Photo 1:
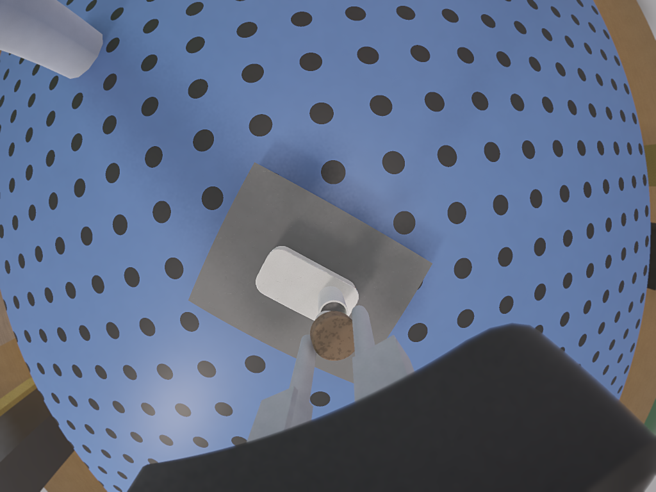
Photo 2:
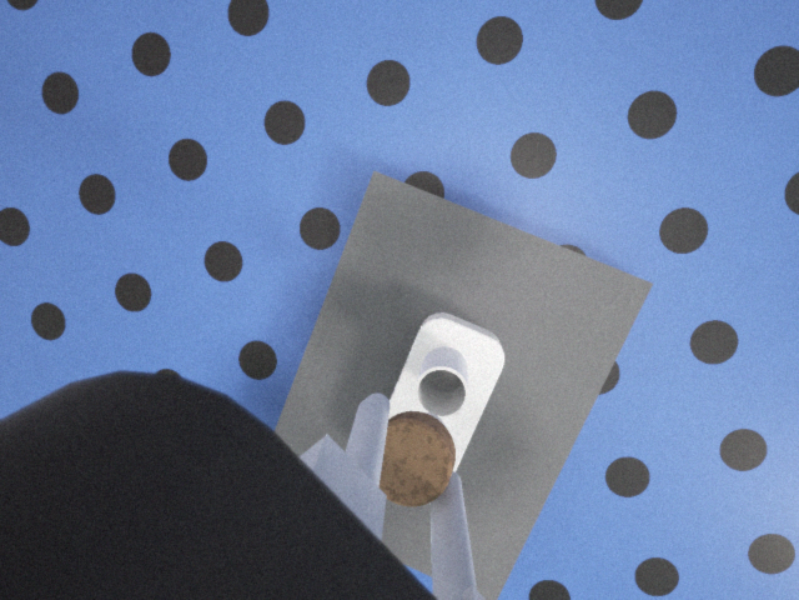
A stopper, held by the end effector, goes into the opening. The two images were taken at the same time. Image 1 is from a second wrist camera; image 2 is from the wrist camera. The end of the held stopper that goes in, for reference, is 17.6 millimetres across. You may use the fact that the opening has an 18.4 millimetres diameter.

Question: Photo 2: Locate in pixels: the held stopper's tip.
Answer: (426, 433)
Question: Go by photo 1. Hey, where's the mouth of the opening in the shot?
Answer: (333, 314)
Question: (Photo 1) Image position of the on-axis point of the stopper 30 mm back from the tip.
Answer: (336, 338)
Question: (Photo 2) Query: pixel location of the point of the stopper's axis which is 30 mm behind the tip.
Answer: (408, 462)
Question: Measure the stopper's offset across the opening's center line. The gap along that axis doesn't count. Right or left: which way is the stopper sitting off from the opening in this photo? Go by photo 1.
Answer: left
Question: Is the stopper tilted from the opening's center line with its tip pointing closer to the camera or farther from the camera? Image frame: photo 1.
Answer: farther
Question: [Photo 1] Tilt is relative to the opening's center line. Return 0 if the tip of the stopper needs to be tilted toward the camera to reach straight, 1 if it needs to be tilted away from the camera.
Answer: 0
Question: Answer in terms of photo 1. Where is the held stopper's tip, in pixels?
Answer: (326, 321)
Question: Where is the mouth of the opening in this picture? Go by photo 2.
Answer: (441, 393)
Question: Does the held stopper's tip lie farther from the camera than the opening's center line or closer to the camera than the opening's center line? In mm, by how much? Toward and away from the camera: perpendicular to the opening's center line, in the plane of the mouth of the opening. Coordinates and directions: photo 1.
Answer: closer, 5.6 mm
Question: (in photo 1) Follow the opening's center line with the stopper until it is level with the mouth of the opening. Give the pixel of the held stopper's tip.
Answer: (324, 308)
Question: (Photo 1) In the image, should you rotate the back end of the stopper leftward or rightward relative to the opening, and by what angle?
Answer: Leftward, 8°
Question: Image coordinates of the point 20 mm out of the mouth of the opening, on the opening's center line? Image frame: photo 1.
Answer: (335, 325)
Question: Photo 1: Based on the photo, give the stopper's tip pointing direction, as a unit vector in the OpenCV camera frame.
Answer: [-0.17, -0.04, 0.98]
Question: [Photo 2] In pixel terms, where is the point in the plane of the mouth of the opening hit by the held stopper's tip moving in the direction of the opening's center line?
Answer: (431, 409)
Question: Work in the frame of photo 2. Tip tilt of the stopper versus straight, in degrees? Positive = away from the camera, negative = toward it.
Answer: +5°
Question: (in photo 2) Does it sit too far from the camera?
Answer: Yes.
